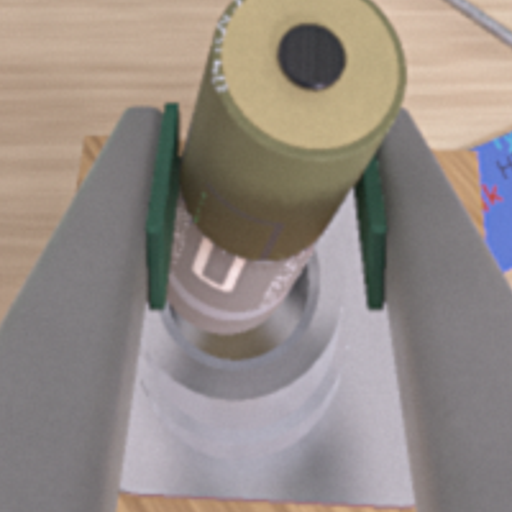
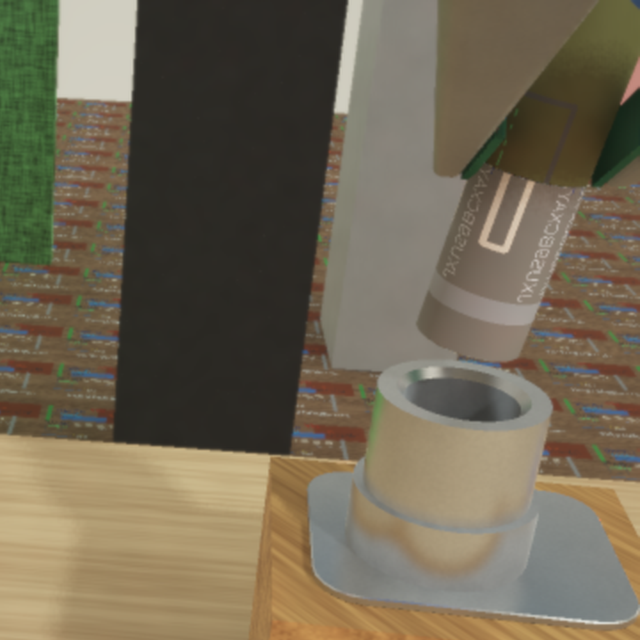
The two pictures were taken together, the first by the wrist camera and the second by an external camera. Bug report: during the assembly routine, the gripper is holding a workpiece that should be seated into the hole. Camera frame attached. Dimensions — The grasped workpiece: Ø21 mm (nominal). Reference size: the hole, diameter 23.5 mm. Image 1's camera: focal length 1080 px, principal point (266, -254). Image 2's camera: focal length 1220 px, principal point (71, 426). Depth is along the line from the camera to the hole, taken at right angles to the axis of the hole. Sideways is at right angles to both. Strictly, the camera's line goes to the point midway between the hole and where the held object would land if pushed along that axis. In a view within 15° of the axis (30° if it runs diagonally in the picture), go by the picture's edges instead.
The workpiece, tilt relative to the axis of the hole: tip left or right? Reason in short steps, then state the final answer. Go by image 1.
Tip at (224, 258)
50 mm back along its center line: (278, 132)
If it were straight, that would be at (212, 123)
The difference has a component of 65.2 px right
At about 8.42 px/mm, that's 65.2 / 8.42 = 7.7 mm
Its rear end leans asin(7.7 / 50) = 9° that way, so its tip points left
Answer: left
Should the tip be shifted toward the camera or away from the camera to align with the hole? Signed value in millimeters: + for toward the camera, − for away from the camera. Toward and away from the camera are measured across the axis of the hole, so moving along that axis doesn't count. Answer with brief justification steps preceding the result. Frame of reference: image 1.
Image 1: tip at (224, 258), hole at (237, 276)
Image 2: tip at (466, 339), hole at (463, 393)
Let g be the gap along the axis, d the offset away from image 1's camera, and s the offset to the right in image 1
s ≈ -1.7 mm
In image 1 it looks 2.6 mm out along the axis: 0.28 g + 0.96 d + 0.02 s = 2.6
In image 2 it looks 10.8 mm out along the axis: 0.92 g + 0.36 d + 0.14 s = 10.8
Solving: g = 12.3 mm, d = -0.9 mm
Answer: -0.9
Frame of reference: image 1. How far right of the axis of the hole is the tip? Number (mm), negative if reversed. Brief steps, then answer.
Tip at (224, 258), hole at (237, 276)
Gap along the axis ≈ 12.3 mm
Pushed straight in, it lands at (226, 283)
Its miss has a component of 10.8 px left
Scale that way ≈ 6.2 px/mm
Offset = 10.8 / 6.2 = 1.7 mm
Answer: -1.7
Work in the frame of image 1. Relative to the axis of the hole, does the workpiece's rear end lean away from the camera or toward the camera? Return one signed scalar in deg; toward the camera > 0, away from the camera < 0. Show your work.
Tip at (224, 258)
50 mm back along its center line: (278, 132)
If it were straight, that would be at (212, 123)
The difference has a component of 13.7 px toward the camera
At about 8.22 px/mm, that's 13.7 / 8.22 = 1.7 mm
Its rear end leans asin(1.7 / 50) = 2° that way, so its tip points away from the camera
Answer: 2
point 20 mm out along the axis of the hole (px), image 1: (234, 235)
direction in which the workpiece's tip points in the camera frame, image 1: [-0.16, 0.65, 0.74]
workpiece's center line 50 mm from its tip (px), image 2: (559, 94)
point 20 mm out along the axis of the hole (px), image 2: (481, 302)
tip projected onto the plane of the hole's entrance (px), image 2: (456, 394)
